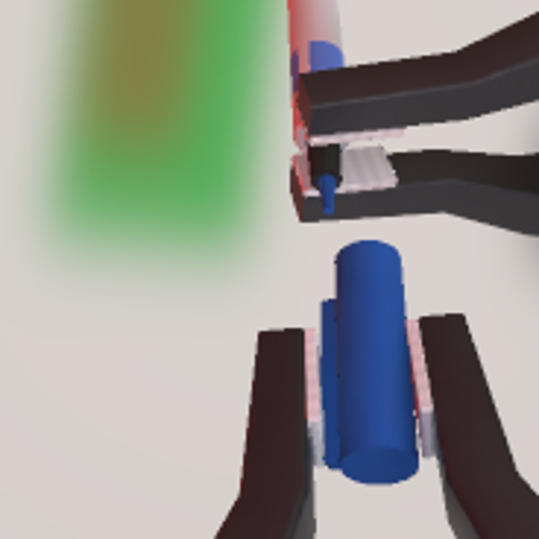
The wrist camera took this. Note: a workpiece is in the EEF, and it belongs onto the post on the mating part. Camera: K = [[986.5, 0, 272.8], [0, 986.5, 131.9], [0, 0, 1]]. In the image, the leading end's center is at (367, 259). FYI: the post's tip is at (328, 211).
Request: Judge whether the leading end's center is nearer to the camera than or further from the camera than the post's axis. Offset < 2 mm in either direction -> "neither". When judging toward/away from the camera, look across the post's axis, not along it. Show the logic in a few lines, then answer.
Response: Leading end at (367, 259), post at (328, 211)
Gap along the axis ≈ 10.6 mm
Pushed straight on, it lands at (362, 212)
Its miss has a component of 4.1 px further from the camera
Scale that way ≈ 4.0 px/mm
Offset = 4.1 / 4.0 = 1.0 mm
=> neither
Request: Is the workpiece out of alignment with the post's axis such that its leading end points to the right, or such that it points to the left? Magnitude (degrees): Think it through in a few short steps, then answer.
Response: Leading end at (367, 259)
30 mm back along its center line: (377, 427)
If it were straight, that would be at (386, 424)
The difference has a component of 9.1 px to the left
At about 7.13 px/mm, that's 9.1 / 7.13 = 1.3 mm
Its back end leans asin(1.3 / 30) = 2° that way, so its leading end points to the right
=> 2° right
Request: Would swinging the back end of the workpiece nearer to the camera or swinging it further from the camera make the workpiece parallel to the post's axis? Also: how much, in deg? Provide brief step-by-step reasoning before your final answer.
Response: Leading end at (367, 259)
30 mm back along its center line: (377, 427)
If it were straight, that would be at (386, 424)
The difference has a component of 3.0 px further from the camera
At about 3.81 px/mm, that's 3.0 / 3.81 = 0.8 mm
Its back end leans asin(0.8 / 30) = 2° that way, so its leading end points nearer to the camera
=> 2° nearer
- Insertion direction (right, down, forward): [-0.02, -0.67, 0.74]
